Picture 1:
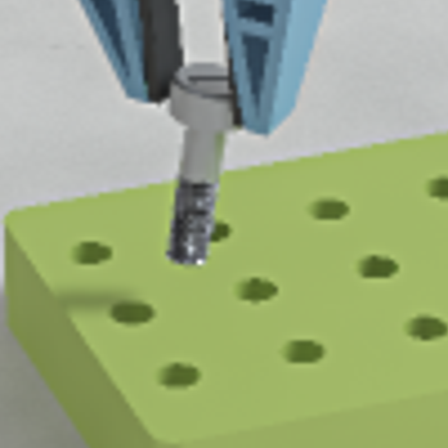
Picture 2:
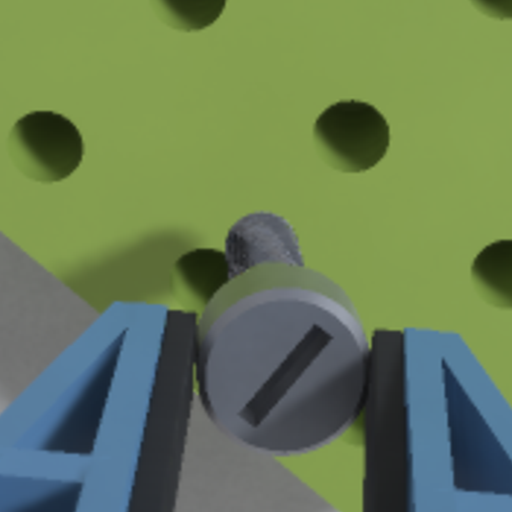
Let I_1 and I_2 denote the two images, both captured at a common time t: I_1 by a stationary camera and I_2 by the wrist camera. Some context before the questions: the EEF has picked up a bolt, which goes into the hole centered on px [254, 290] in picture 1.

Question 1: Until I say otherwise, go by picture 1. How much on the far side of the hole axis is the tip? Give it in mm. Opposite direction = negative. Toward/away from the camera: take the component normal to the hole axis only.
-2.8
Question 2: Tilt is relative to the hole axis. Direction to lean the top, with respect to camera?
Toward the camera.
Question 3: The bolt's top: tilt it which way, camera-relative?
Toward the camera.
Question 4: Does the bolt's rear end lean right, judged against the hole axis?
yes
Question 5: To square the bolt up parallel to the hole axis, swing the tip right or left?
right
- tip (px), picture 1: (186, 257)
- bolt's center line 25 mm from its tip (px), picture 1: (211, 94)
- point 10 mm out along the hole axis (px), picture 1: (254, 227)
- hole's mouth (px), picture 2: (351, 136)
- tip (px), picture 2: (261, 245)
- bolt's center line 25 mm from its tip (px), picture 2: (282, 362)
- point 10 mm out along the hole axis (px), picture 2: (351, 181)
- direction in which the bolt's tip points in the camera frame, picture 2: [-0.06, -0.15, 0.99]
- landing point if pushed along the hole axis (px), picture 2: (265, 212)
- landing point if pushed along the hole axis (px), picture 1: (186, 300)
